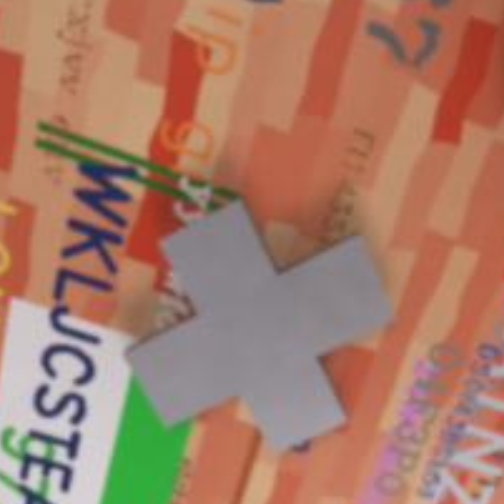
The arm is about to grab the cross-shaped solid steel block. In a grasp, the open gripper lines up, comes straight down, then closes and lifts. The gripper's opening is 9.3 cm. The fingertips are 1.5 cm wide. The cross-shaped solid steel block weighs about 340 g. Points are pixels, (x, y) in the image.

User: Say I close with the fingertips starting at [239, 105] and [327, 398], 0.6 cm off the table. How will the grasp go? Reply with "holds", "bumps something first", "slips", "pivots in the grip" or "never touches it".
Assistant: bumps something first
